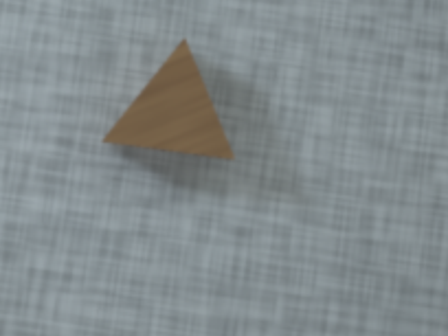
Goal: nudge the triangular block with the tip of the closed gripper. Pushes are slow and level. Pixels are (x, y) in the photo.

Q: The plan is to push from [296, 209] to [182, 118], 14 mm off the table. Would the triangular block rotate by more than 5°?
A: No.
